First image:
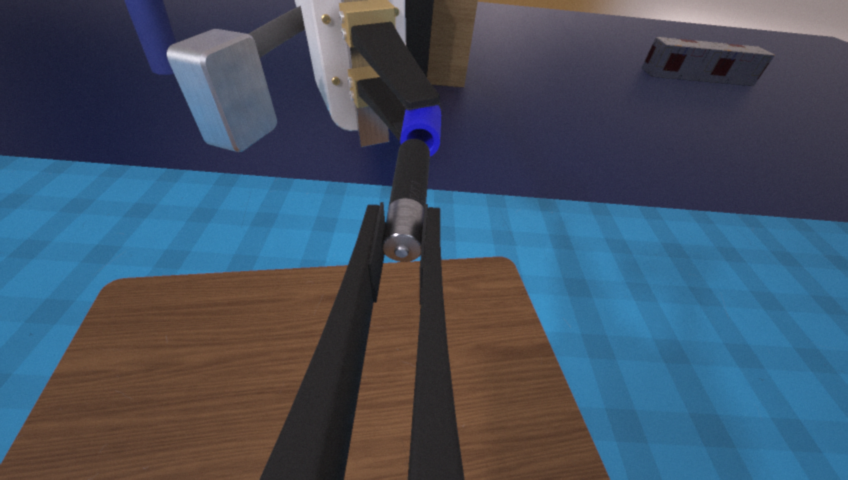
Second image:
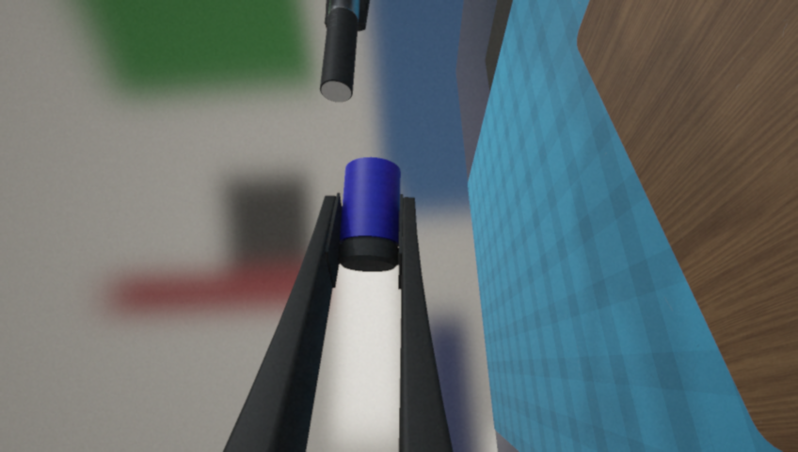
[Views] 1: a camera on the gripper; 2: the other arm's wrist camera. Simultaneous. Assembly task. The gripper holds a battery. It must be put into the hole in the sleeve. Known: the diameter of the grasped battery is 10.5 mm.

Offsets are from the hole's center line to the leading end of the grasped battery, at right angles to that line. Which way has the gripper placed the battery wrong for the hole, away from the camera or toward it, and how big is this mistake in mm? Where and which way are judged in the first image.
Toward the camera, 12.9 mm.
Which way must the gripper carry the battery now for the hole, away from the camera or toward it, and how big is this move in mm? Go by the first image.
Away from the camera, 12.9 mm.
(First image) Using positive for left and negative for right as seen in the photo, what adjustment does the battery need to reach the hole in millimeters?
-1.6 mm
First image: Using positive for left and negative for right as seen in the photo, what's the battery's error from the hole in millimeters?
+1.6 mm
